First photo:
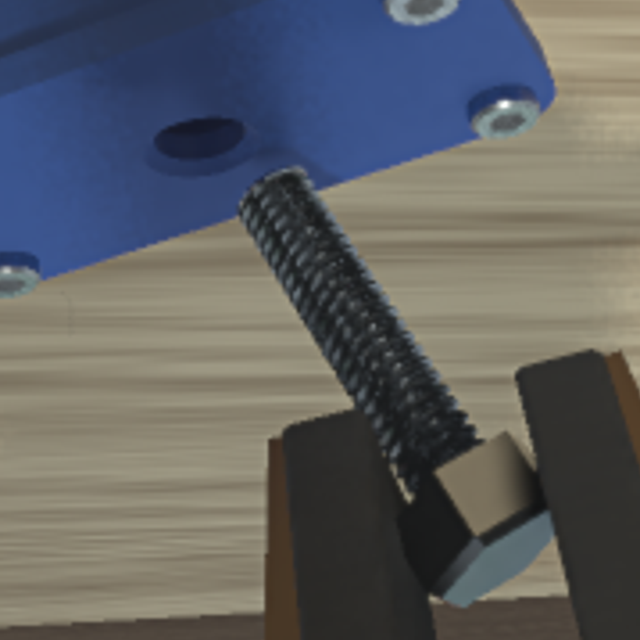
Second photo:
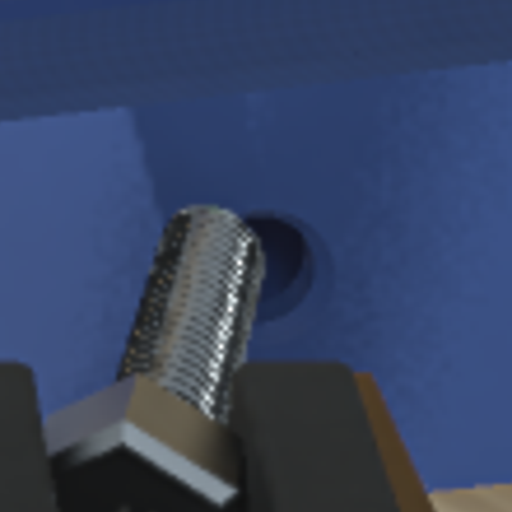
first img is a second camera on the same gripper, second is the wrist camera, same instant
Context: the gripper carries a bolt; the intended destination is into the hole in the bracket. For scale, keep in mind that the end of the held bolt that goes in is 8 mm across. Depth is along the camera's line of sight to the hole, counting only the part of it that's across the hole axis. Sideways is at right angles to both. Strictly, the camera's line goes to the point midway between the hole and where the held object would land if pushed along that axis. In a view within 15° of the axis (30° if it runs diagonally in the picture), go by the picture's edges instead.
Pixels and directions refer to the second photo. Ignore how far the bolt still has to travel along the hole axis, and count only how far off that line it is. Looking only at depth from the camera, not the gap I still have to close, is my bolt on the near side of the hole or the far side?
It's on the near side.
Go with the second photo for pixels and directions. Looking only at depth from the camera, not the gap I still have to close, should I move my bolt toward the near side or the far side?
Toward the far side.
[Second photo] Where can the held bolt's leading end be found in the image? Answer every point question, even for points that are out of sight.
[212, 252]
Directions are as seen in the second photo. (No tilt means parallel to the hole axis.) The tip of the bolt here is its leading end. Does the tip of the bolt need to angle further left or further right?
Further left
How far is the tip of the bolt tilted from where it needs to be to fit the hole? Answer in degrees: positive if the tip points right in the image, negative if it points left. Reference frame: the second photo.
+19°
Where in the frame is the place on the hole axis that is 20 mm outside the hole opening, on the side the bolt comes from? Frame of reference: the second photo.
[344, 444]
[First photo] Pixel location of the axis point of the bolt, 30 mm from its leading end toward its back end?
[459, 487]
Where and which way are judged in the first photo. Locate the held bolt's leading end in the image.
[270, 192]
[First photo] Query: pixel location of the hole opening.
[201, 148]
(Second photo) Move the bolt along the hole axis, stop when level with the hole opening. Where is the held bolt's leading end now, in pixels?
[199, 225]
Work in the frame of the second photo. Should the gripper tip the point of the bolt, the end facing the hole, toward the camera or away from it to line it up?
Toward the camera
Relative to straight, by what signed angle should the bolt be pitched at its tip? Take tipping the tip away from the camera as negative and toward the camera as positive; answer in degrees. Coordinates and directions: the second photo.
+12°
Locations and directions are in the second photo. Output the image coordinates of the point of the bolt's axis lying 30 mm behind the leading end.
[150, 483]
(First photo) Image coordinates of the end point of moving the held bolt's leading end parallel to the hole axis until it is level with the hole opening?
[263, 155]
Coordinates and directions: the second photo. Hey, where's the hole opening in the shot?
[261, 278]
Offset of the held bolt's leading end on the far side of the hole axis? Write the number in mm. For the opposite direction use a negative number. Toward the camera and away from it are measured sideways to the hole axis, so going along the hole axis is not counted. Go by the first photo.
3.3
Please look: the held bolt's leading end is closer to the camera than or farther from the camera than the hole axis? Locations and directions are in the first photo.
farther
